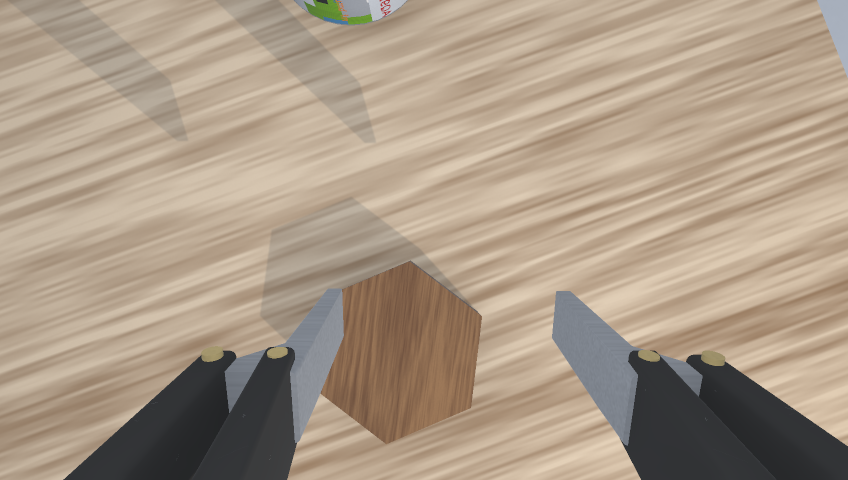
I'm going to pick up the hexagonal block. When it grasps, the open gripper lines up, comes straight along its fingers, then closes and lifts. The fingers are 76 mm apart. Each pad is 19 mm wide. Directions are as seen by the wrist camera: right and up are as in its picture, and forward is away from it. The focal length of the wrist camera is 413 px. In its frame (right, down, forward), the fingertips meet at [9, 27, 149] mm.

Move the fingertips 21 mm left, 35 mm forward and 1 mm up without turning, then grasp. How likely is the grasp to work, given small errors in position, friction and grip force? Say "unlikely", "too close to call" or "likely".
too close to call

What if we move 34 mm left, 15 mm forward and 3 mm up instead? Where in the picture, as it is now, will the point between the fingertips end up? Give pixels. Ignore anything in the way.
[361, 299]

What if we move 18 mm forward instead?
[445, 306]

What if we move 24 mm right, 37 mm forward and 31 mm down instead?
[496, 368]

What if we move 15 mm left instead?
[406, 314]

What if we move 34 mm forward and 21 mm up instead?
[444, 252]
